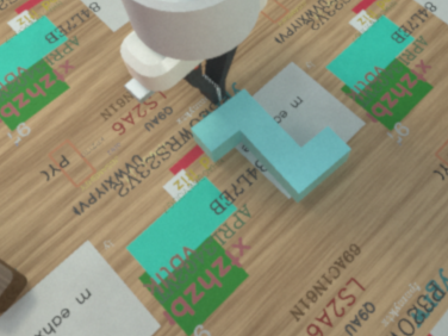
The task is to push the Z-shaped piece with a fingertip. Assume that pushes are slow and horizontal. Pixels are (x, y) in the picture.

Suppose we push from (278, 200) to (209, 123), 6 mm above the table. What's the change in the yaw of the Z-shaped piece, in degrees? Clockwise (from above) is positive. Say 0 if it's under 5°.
18
